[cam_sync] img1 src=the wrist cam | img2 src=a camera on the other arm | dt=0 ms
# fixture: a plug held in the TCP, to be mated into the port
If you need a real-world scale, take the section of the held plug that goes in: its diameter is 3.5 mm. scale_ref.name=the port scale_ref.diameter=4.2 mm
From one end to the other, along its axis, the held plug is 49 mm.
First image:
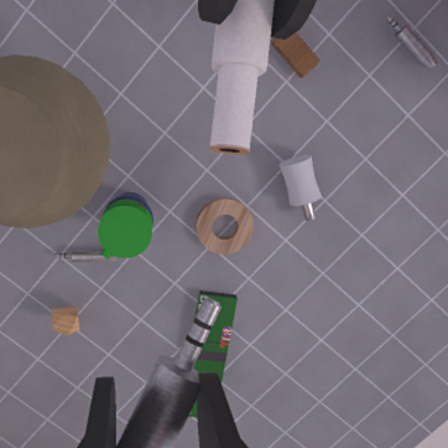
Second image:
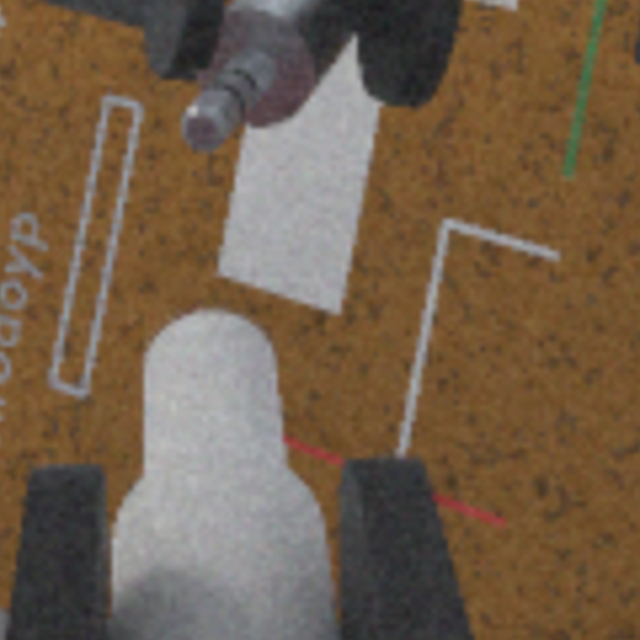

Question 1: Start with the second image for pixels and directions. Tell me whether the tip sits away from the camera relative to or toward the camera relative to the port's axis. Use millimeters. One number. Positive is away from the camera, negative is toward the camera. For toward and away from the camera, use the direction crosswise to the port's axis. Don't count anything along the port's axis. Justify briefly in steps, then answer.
The second image: tip at [201, 130], port at [210, 365]
The first image: tip at [213, 300], port at [229, 150]
Let g be the gap along the axis, d the offset away from the second image's camera, and s the offset to the right in the second image
s ≈ 0.3 mm
In the second image it looks 15.9 mm out along the axis: 0.53 g - 0.85 d = 15.9
In the first image it looks 27.6 mm out along the axis: 0.98 g + 0.16 d - 0.07 s = 27.6
Solving: g = 28.4 mm, d = -1.0 mm
Final answer: -1.0

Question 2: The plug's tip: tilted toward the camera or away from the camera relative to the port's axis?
Toward

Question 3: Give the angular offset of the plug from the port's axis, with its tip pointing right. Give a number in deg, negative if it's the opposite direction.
-18
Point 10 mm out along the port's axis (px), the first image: [223, 203]
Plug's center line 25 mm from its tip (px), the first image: [156, 422]
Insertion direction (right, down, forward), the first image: [0.11, -0.99, 0.00]
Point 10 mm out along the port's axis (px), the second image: [205, 276]
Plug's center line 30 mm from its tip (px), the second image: [303, 9]
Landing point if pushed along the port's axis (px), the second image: [213, 347]
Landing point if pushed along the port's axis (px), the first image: [230, 149]
